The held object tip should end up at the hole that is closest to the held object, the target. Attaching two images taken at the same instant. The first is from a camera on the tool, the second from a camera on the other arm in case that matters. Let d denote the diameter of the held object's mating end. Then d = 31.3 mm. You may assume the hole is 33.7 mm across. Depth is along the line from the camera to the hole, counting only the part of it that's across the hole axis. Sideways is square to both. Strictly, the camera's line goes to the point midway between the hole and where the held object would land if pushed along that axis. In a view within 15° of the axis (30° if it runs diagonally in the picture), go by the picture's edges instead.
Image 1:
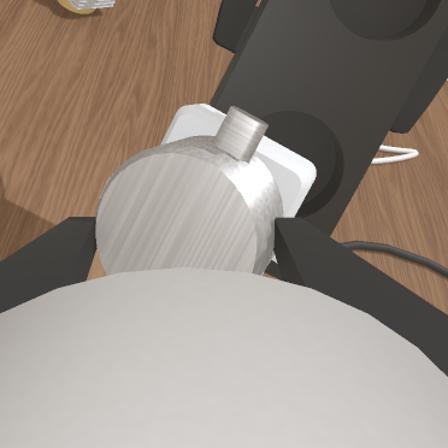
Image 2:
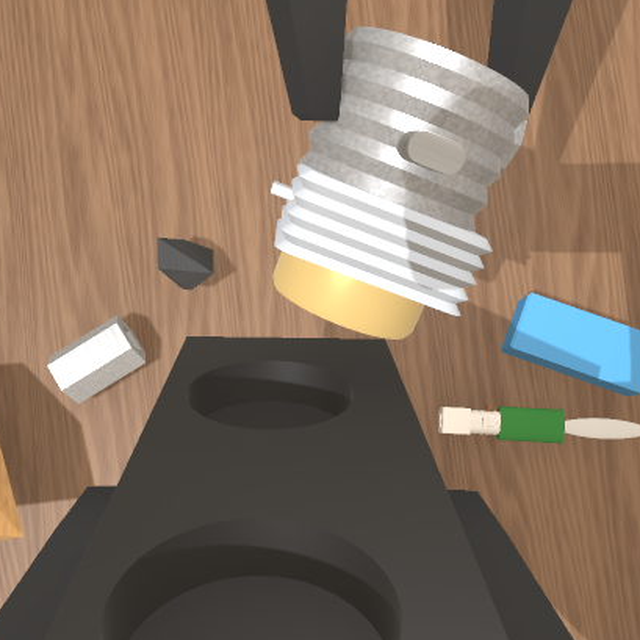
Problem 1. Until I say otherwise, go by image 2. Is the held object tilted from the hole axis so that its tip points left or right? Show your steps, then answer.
Tip at (340, 307)
30 mm back along its center line: (399, 163)
If it were straight, that would be at (348, 153)
The difference has a component of 52.5 px right
At about 5.27 px/mm, that's 52.5 / 5.27 = 10.0 mm
Its tail end leans asin(10.0 / 30) = 19° that way, so its tip points left
Answer: left
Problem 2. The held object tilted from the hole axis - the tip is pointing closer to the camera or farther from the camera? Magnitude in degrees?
closer, 2 degrees
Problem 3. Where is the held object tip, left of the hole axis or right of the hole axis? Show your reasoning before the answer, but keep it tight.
Tip at (340, 307), hole at (270, 390)
Gap along the axis ≈ 14.2 mm
Pushed straight in, it lands at (337, 370)
Its miss has a component of 66.9 px right
Scale that way ≈ 4.76 px/mm
Offset = 66.9 / 4.76 = 14.1 mm
Answer: right
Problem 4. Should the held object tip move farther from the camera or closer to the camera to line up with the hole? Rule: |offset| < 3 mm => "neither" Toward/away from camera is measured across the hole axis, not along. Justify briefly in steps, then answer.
Image 2: tip at (340, 307), hole at (270, 390)
Image 1: tip at (230, 194), hole at (287, 166)
Let g be the gap along the axis, d the offset away from image 2's camera, and s the offset to the right in image 2
s ≈ 14.0 mm
In image 2 it looks 17.5 mm out along the axis: 0.91 g + 0.41 d - 0.02 s = 17.5
In image 1 it looks -17.4 mm across the axis (right is positive): -0.87 d - 0.5 s = -17.4
Solving: g = 14.2 mm, d = 12.0 mm
Answer: closer
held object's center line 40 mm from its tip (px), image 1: (184, 228)
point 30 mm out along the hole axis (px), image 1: (308, 199)
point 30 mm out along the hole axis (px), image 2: (270, 240)
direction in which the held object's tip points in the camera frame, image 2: [-0.35, 0.86, 0.37]
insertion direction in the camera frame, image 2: [-0.01, 0.91, 0.42]
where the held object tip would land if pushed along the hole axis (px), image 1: (227, 179)
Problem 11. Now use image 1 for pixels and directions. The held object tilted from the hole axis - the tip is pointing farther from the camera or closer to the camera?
farther
